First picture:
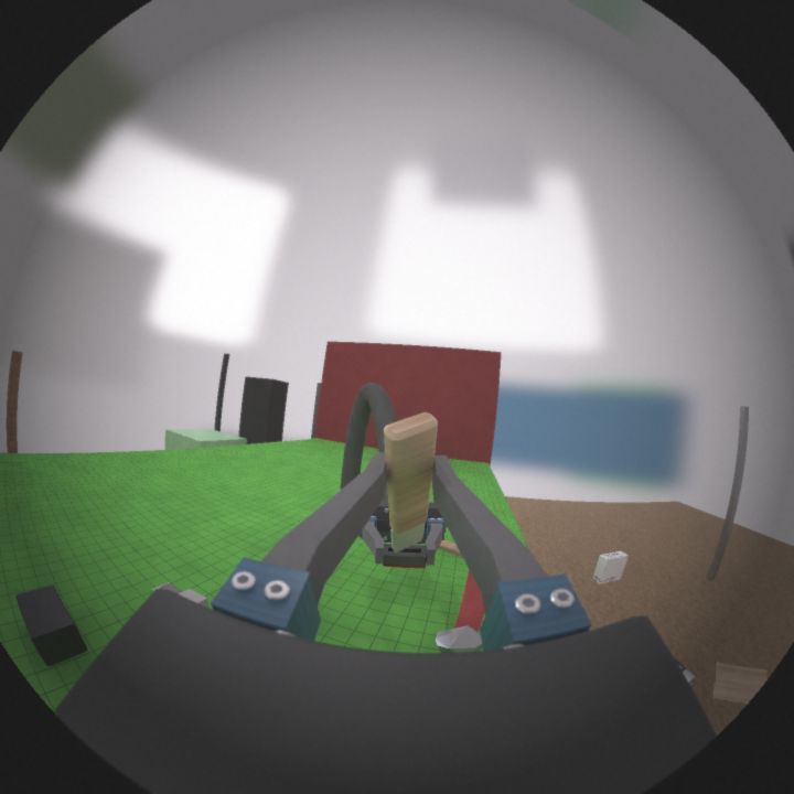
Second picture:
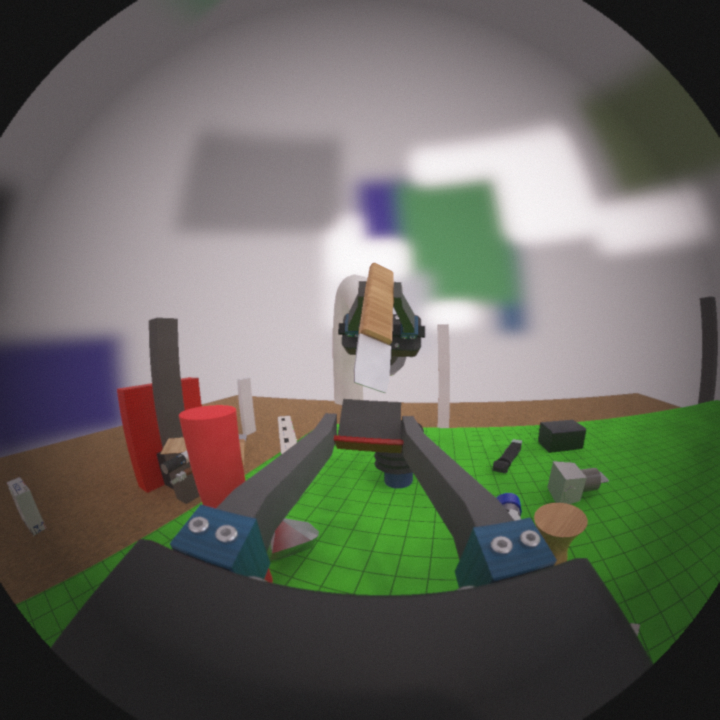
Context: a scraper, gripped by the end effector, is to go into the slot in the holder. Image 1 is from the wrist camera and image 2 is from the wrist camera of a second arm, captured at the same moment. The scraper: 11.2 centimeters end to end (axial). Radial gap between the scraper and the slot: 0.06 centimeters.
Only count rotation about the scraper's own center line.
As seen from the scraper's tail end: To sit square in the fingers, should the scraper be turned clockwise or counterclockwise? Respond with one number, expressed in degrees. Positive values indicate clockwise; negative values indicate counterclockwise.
31
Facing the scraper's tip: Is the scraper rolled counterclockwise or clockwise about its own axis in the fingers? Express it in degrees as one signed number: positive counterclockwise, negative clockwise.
-31
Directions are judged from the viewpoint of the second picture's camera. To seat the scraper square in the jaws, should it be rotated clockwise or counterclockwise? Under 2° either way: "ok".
counterclockwise
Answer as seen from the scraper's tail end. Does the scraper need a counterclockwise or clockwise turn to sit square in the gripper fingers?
clockwise
